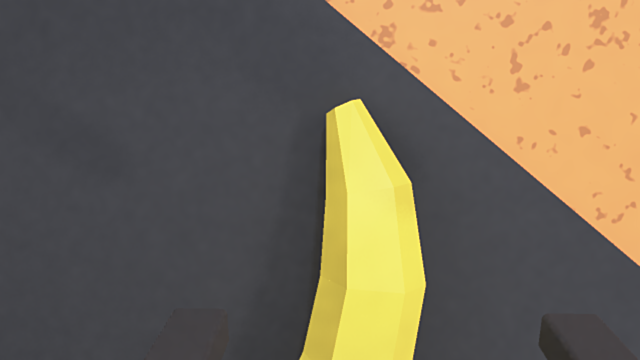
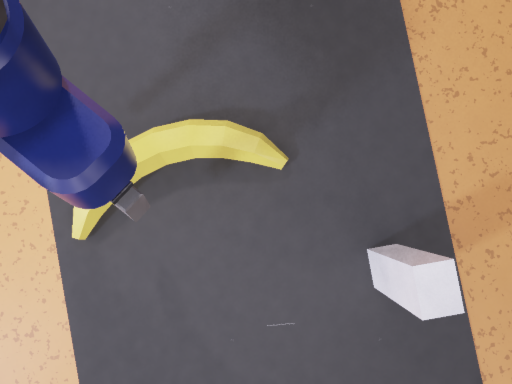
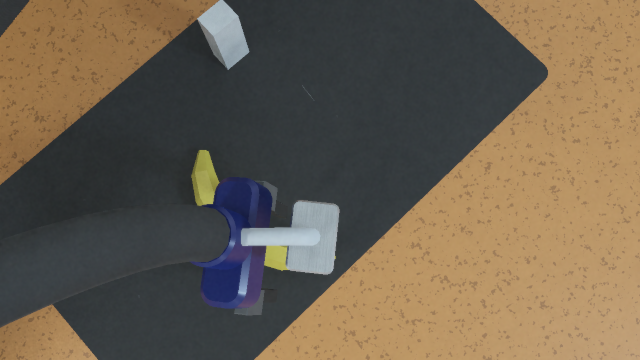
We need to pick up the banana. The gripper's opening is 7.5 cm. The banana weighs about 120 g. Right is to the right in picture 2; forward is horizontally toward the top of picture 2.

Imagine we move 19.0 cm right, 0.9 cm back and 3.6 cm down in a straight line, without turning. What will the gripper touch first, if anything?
The banana
